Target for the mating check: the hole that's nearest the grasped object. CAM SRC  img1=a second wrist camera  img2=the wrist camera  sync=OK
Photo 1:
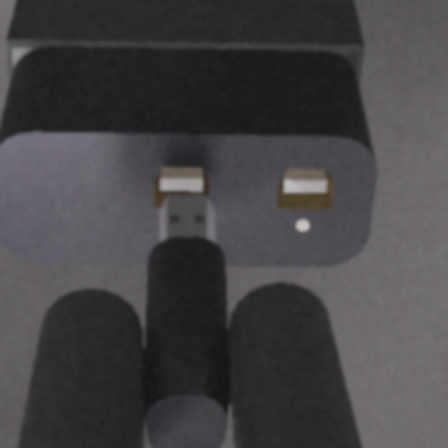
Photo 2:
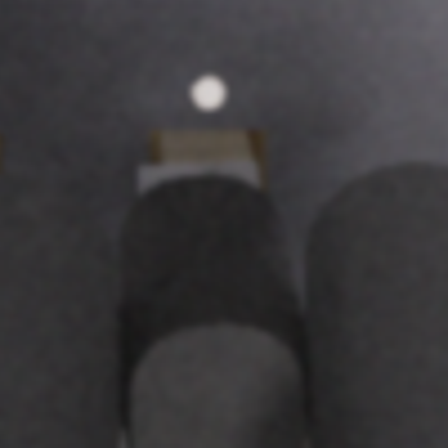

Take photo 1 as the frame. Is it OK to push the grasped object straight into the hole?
Not yet. Twist the grasped object 2.0° clockwise, as seen from its tail end. Shift the grasped object 0.9 mm to the left. Then push it straight in.
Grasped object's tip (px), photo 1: (187, 214)
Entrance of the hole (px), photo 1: (181, 188)
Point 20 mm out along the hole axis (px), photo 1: (180, 276)
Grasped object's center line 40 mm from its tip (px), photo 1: (186, 425)
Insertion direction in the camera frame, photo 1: [-0.01, -0.56, 0.83]
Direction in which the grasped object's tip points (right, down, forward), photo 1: [-0.01, -0.56, 0.83]
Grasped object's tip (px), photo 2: (197, 214)
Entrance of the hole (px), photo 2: (207, 183)
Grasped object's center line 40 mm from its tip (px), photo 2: (218, 422)
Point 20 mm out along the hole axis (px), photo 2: (217, 267)
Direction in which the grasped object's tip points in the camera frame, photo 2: [-0.05, -0.13, 0.99]
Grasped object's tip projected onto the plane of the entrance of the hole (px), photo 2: (195, 188)
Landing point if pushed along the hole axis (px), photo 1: (187, 186)

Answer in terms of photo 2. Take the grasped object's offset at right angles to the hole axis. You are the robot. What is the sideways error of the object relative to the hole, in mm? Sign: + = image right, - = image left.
-0.9 mm

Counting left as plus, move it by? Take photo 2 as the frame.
-0.9 mm
